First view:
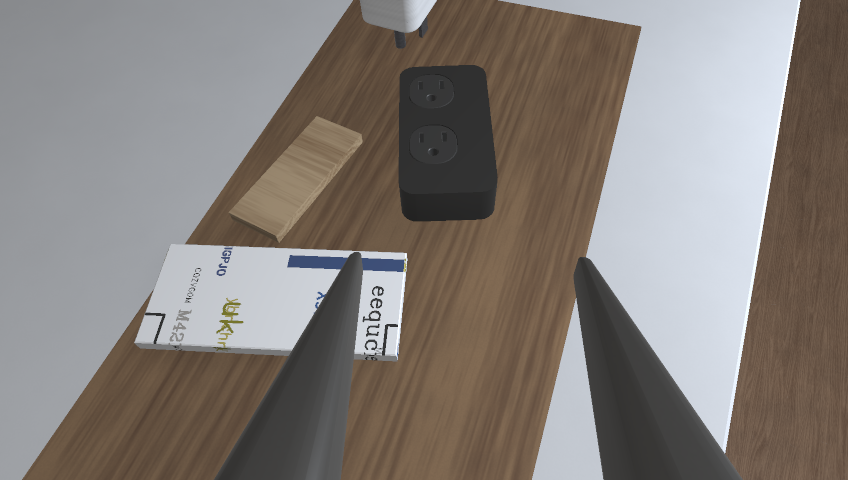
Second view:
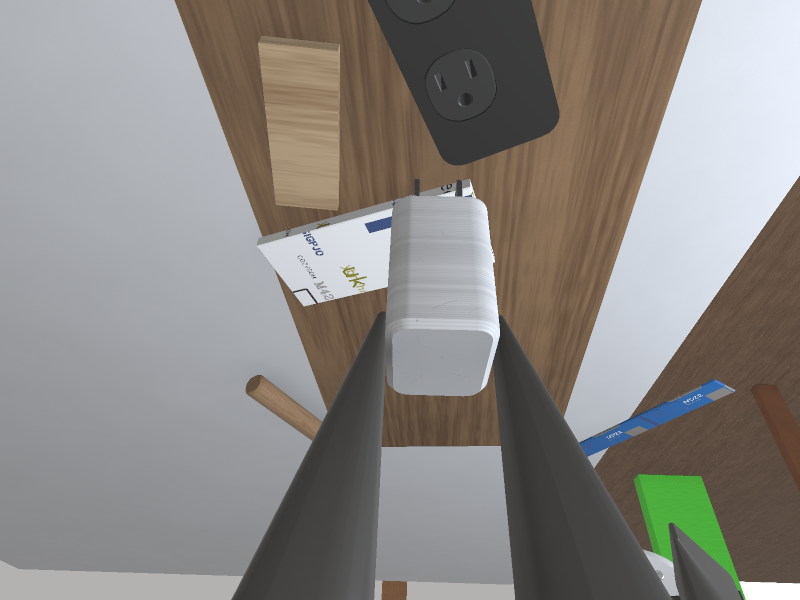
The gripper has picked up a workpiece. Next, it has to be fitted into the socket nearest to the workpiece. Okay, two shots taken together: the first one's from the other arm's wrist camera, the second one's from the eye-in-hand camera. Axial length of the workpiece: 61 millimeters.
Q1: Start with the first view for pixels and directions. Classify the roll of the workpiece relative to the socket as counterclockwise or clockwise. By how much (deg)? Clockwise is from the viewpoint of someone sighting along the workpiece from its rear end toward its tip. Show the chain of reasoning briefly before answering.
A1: Across its tip, its midline runs from [392, 34] to [420, 41]
Matched to the socket, that would run from [390, 38] to [421, 36]
So it's rolled about 25° clockwise
Final answer: Clockwise, 25°
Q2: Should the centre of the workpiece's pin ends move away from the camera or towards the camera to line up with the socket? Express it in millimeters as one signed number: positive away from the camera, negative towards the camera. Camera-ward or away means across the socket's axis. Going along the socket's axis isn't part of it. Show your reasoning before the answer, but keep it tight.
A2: The first view: tip at [406, 37], socket at [433, 143]
The second view: tip at [436, 199], socket at [460, 87]
Let g be the gap along the axis, d the offset away from the first view's camera, and s the offset to the right in the first view
s ≈ -10.7 mm
In the first view it looks 48.2 mm out along the axis: 0.68 g + 0.73 d + 0.02 s = 48.2
In the second view it looks 31.5 mm out along the axis: 0.45 g - 0.86 d - 0.24 s = 31.5
Solving: g = 68.7 mm, d = 2.3 mm
Final answer: -2.3
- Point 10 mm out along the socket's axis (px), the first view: [432, 130]
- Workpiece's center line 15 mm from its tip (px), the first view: [403, 9]
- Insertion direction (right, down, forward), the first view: [0.03, 0.56, 0.83]
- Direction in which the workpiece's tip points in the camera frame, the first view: [0.06, 0.52, 0.85]
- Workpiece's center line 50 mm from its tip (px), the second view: [438, 330]
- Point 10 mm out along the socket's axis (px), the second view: [461, 99]
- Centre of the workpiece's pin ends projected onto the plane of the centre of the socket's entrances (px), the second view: [433, 93]
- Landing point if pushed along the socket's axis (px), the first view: [413, 141]
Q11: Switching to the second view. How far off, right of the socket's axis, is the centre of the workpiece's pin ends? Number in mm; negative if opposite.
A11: -10.9
